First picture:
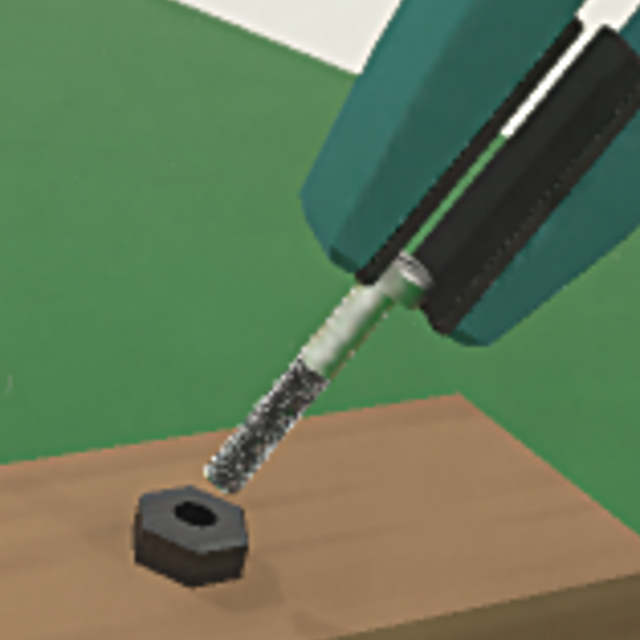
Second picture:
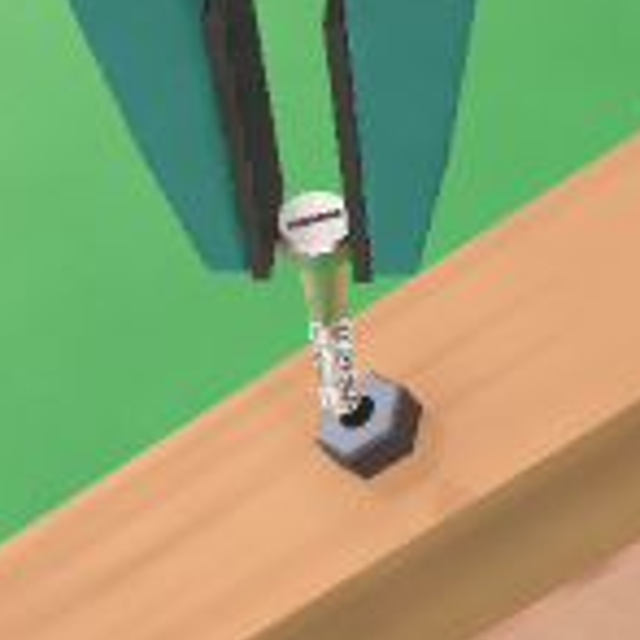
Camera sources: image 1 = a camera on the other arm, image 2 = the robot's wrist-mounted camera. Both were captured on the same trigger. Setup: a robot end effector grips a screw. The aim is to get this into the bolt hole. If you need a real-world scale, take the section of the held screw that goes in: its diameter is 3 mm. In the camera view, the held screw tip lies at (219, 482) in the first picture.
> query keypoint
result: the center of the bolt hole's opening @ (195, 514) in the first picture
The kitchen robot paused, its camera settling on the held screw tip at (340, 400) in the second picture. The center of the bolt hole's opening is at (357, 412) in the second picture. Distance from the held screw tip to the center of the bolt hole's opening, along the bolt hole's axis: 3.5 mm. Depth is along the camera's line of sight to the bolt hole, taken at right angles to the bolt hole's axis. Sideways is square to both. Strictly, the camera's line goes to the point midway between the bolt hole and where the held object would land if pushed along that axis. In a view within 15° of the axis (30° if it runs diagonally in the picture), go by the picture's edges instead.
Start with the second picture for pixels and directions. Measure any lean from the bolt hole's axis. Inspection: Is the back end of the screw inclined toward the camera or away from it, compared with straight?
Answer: The back end is inclined 17° toward the camera.

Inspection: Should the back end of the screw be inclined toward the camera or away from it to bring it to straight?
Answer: The back end should be inclined 17° away from the camera.

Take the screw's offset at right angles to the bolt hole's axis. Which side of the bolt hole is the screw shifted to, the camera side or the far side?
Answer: The camera side, 1.5 mm.

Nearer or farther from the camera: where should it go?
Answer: farther

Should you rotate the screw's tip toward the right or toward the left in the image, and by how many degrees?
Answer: Toward the right, 21°

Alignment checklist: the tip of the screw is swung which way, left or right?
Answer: left
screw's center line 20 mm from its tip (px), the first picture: (397, 268)
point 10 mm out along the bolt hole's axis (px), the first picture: (223, 393)
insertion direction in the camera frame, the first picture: [-0.17, 0.91, 0.38]
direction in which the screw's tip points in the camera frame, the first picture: [-0.59, 0.77, 0.24]
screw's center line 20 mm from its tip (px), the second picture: (316, 226)
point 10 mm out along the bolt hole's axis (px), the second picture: (289, 343)
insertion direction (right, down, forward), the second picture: [0.45, 0.47, 0.76]
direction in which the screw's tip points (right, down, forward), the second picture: [0.00, 0.52, 0.86]
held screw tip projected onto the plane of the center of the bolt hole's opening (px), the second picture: (363, 423)
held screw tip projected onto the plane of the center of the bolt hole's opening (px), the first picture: (209, 525)

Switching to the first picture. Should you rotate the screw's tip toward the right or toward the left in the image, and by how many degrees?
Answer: Toward the right, 25°
